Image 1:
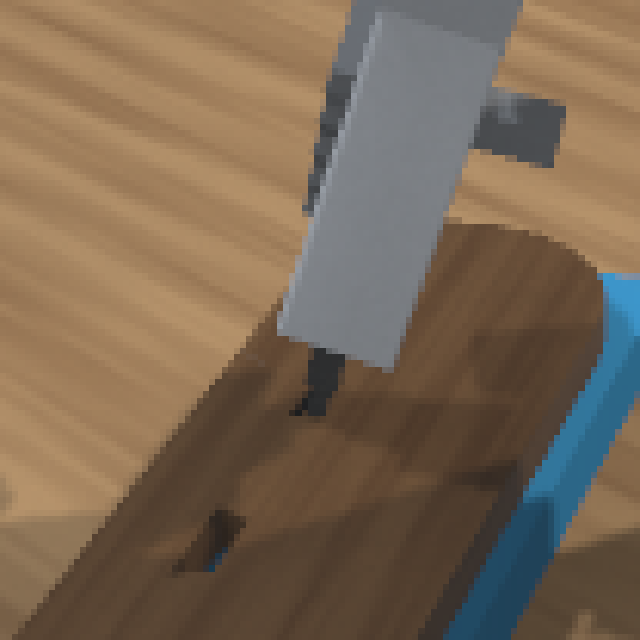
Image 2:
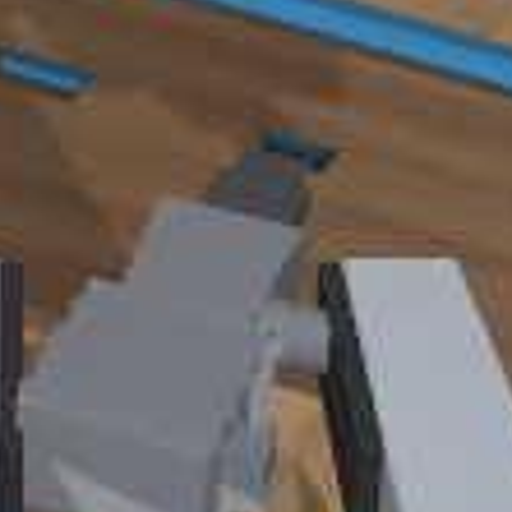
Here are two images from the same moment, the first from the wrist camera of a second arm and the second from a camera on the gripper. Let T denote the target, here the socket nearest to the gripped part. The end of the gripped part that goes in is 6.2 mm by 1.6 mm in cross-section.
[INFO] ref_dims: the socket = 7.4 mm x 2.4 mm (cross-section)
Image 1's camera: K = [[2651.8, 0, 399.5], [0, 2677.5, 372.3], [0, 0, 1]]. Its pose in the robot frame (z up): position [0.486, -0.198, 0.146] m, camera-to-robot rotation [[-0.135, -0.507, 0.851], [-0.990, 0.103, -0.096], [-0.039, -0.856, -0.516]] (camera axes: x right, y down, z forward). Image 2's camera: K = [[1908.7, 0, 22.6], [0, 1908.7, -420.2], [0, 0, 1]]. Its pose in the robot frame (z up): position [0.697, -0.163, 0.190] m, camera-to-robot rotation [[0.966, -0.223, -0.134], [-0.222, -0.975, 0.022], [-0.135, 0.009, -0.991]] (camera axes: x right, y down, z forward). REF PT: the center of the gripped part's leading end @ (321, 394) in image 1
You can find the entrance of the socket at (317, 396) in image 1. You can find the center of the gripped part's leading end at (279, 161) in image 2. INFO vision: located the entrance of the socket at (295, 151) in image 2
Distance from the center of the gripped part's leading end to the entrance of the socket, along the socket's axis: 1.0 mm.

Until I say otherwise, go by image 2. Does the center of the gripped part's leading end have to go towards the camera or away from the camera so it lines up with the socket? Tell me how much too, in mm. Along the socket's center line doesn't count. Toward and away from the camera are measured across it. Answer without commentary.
0.6 mm towards

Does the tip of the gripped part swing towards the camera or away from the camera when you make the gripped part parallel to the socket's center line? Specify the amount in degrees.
13 degrees away

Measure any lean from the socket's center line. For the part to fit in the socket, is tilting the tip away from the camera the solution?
Yes

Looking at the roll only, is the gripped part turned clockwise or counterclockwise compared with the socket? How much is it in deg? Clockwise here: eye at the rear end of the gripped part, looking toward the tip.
10 degrees counterclockwise

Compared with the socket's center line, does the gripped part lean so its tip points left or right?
Right

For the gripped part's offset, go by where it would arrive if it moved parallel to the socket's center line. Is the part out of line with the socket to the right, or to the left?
left

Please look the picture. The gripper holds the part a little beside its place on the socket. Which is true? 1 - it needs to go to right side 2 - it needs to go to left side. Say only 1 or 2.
1

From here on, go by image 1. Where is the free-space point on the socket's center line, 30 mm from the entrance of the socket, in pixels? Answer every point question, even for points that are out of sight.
(297, 85)

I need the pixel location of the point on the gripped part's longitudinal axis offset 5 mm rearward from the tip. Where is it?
(329, 356)

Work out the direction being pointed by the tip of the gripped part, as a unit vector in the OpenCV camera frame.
[-0.16, 0.66, 0.73]

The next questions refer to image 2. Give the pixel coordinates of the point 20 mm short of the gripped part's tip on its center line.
(209, 291)

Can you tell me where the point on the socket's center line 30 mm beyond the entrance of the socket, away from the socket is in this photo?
(297, 280)

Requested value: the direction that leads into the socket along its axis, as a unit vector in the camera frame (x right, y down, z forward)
[0.14, -0.01, 0.99]

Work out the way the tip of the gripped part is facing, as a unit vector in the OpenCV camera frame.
[0.39, -0.23, 0.89]

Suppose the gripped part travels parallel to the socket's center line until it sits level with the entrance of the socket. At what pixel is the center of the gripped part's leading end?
(279, 158)

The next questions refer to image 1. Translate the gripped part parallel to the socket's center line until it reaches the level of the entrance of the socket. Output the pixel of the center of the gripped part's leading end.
(322, 404)
